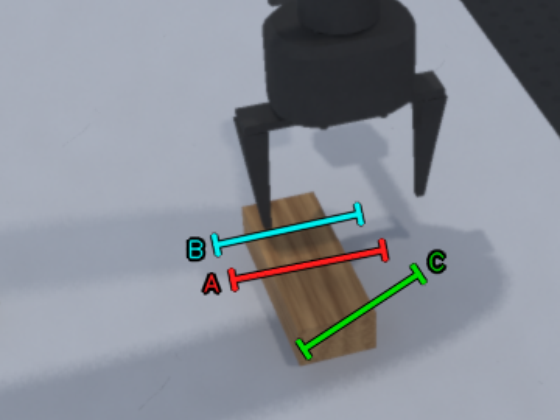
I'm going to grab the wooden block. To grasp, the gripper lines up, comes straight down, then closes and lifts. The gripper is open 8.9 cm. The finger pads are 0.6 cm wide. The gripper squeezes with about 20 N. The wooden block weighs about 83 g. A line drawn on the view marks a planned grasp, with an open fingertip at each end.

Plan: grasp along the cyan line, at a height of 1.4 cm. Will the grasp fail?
No.
